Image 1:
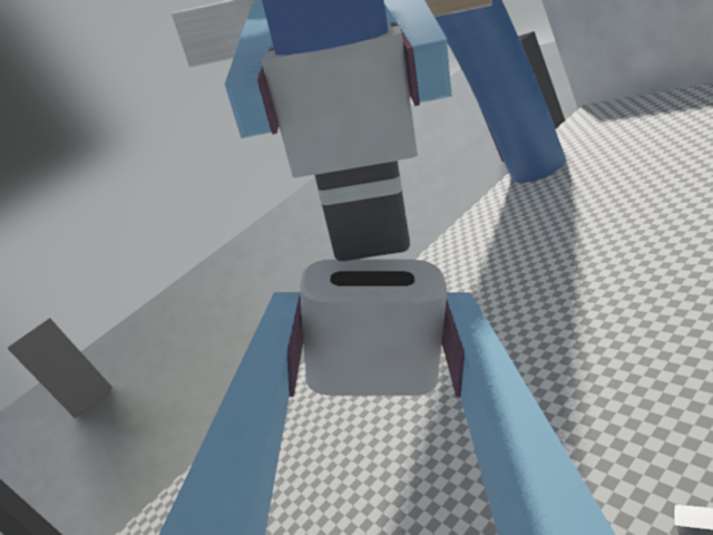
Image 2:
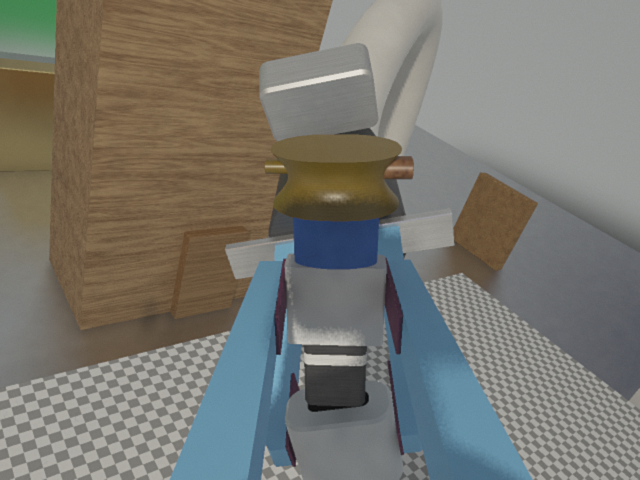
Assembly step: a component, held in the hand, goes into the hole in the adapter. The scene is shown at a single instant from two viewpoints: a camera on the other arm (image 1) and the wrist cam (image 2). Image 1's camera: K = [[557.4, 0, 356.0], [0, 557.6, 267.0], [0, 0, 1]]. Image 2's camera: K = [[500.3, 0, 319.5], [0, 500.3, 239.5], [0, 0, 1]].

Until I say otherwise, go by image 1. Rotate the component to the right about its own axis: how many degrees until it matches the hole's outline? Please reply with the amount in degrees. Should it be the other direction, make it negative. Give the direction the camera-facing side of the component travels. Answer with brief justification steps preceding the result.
Across its tip, its midline runs from x=336, y=256 to x=408, y=245
Matched to the hole, that would run from x=336, y=257 to x=408, y=245
So it's rolled about 1° to the left
Answer: 1

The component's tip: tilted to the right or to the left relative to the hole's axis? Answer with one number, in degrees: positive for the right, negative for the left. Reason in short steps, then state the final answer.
Tip at x=372, y=251
50 mm back along its center line: x=330, y=40
If it were straight, that would be at x=376, y=34
The difference has a component of 44.8 px to the left
At about 4.95 px/mm, that's 44.8 / 4.95 = 9.1 mm
Its back end leans asin(9.1 / 50) = 10° that way, so its tip points to the right
Answer: 10

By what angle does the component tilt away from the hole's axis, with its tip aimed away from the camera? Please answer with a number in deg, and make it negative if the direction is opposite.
3

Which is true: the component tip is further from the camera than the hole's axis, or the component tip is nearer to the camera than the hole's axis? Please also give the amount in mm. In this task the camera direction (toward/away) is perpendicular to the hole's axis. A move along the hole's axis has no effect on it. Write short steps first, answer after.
Image 1: tip at x=372, y=251, hole at x=372, y=278
Image 2: tip at x=335, y=399, hole at x=338, y=401
Let g be the gap along the axis, d the offset away from image 1's camera, and s the offset to the right in image 1
s ≈ -0.1 mm
In image 1 it looks 6.7 mm out along the axis: 0.86 g + 0.51 d = 6.7
In image 2 it looks 0.6 mm out along the axis: 0.73 g - 0.67 d + 0.14 s = 0.6
Solving: g = 5.1 mm, d = 4.6 mm
Answer: 4.6 mm further
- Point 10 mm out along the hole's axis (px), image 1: x=373, y=242
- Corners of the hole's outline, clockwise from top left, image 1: x=330, y=270, x=413, y=270, x=416, y=286, x=329, y=286
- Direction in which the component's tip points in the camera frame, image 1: [0.18, 0.83, 0.53]
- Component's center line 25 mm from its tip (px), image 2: x=335, y=334
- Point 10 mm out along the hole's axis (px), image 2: x=332, y=378
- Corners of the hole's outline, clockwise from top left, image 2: x=308, y=396, x=368, y=389, x=369, y=405, x=306, y=413
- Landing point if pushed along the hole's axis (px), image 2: x=337, y=411
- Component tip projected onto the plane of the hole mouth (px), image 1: x=372, y=268

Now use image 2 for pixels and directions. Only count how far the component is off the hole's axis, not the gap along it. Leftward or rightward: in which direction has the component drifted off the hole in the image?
Leftward

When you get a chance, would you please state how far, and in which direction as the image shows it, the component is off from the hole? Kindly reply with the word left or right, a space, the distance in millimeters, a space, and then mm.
left 0.9 mm
